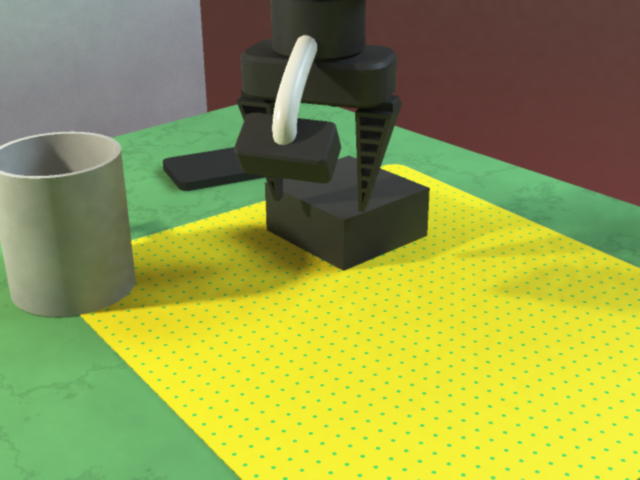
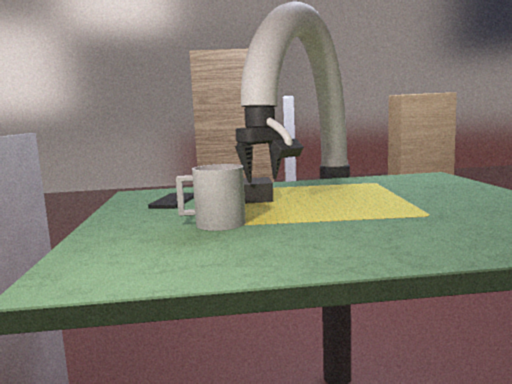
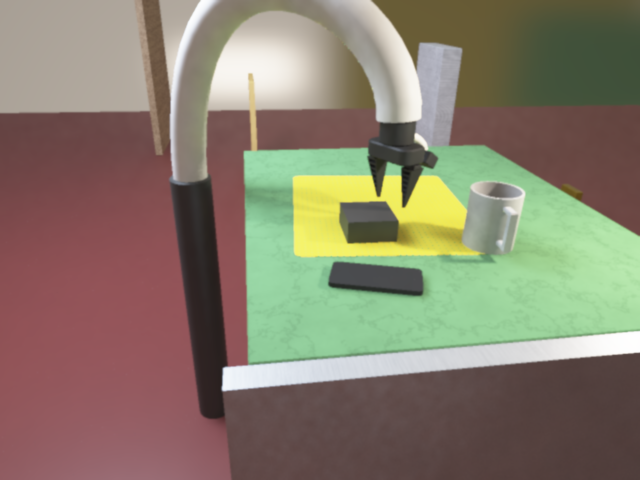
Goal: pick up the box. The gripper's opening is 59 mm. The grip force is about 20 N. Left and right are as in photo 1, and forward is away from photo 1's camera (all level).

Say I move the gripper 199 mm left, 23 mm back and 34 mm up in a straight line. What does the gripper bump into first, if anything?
The mug
